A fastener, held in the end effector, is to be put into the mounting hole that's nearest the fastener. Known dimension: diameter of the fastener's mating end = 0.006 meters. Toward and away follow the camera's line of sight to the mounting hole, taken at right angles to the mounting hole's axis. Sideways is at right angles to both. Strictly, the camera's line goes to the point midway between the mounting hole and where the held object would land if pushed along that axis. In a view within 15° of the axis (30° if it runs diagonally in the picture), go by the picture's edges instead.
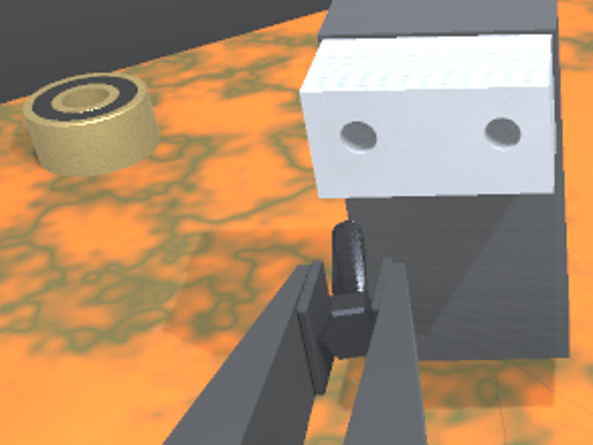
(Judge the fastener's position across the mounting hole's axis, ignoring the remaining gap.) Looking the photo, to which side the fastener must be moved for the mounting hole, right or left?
Left
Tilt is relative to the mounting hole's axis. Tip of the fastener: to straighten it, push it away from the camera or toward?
Toward
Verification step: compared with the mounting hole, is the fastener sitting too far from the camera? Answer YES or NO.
YES
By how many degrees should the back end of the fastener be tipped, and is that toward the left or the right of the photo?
8°, toward the left.
